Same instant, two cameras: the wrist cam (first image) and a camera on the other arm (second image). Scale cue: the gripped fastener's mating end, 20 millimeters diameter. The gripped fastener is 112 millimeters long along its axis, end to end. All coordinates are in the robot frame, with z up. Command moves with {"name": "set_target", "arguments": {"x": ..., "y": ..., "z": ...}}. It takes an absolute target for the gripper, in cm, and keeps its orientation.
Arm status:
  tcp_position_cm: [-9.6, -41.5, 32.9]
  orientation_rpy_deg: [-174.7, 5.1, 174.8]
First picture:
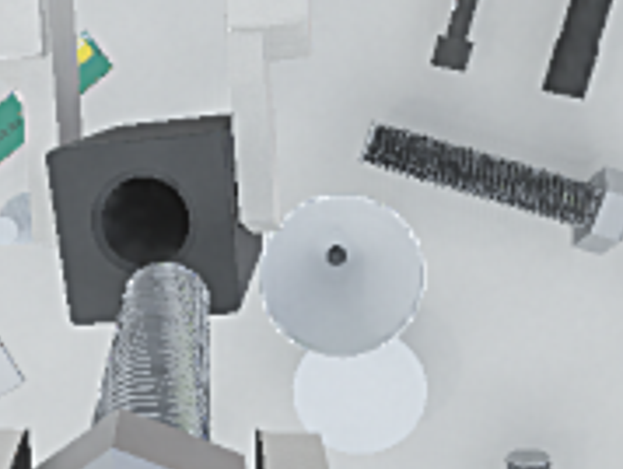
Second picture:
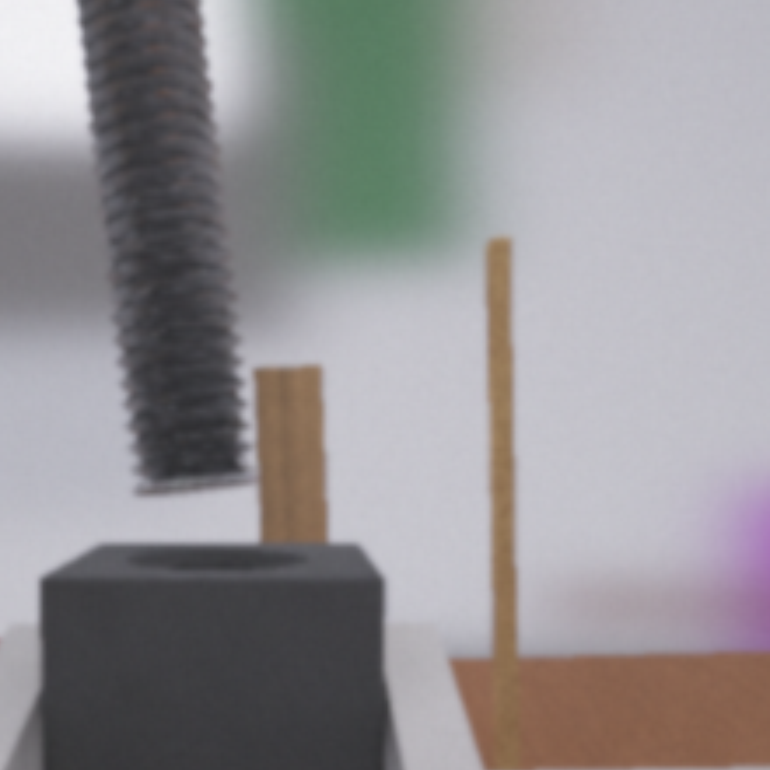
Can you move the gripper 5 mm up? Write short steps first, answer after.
Now at [-9.6, -41.5, 32.9]
Move by [0.0, 0.0, 0.5]
x: -9.6 + 0.0 = -9.6
y: -41.5 + 0.0 = -41.5
z: 32.9 + 0.5 = 33.4
Answer: {"name": "set_target", "arguments": {"x": -9.6, "y": -41.5, "z": 33.4}}
